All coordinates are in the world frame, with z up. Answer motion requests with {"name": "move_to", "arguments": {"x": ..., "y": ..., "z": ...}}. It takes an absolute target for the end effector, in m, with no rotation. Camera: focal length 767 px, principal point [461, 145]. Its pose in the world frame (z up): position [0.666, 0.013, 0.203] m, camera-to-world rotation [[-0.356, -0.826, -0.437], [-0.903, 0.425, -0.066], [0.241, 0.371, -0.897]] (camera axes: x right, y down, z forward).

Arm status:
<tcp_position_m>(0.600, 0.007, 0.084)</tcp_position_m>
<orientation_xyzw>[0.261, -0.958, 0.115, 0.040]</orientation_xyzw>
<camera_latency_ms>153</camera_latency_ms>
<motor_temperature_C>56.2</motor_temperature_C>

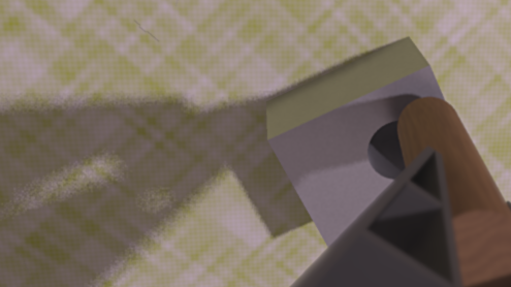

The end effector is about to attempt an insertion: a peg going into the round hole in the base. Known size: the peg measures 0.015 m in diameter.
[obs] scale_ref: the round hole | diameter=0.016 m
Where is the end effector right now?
(0.600, 0.007, 0.084)

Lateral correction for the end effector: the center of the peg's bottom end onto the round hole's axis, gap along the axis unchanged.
{"name": "move_to", "arguments": {"x": 0.594, "y": 0.016, "z": 0.084}}

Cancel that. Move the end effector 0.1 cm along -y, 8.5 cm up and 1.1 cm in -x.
{"name": "move_to", "arguments": {"x": 0.589, "y": 0.006, "z": 0.169}}
